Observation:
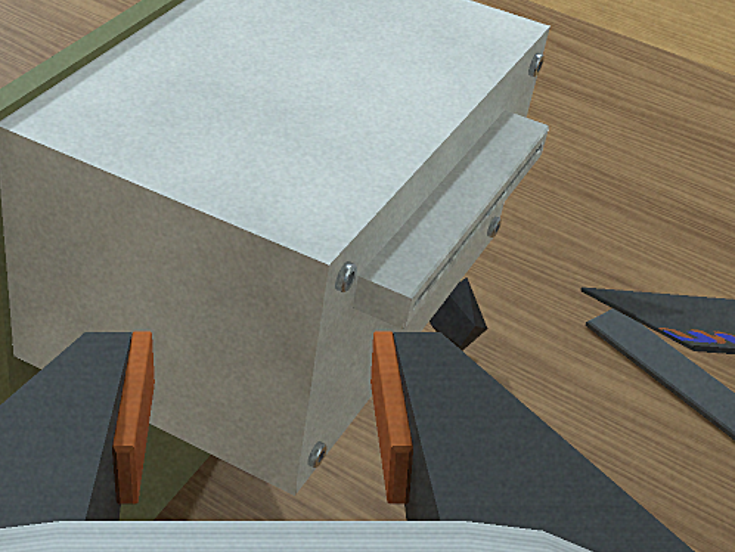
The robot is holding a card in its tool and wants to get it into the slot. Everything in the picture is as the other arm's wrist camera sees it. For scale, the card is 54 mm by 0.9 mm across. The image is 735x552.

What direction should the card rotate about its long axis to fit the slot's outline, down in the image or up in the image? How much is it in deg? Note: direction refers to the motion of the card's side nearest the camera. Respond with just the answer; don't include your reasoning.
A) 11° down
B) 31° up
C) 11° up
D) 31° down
D
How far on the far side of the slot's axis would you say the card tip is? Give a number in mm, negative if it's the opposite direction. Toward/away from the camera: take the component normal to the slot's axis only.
10.4
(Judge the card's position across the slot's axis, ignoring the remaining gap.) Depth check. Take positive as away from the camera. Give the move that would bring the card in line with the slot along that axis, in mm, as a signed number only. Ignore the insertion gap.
-10.4
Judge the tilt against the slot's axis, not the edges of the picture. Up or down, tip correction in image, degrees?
Up 16°
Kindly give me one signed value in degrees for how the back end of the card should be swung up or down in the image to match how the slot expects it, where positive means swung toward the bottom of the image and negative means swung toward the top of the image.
+16°
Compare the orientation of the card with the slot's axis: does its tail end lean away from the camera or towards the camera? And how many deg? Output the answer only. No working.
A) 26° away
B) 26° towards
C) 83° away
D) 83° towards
A
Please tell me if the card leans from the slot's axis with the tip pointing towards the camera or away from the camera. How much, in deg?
towards, 26°
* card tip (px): (629, 314)
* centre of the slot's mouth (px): (483, 219)
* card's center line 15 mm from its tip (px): (716, 321)
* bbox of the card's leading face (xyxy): [582, 288, 689, 349]
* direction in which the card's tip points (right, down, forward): [-1.00, -0.08, -0.06]
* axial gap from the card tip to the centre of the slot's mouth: 26.9 mm
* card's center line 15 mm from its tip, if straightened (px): (717, 350)
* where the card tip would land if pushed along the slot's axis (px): (481, 256)
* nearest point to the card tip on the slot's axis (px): (639, 279)
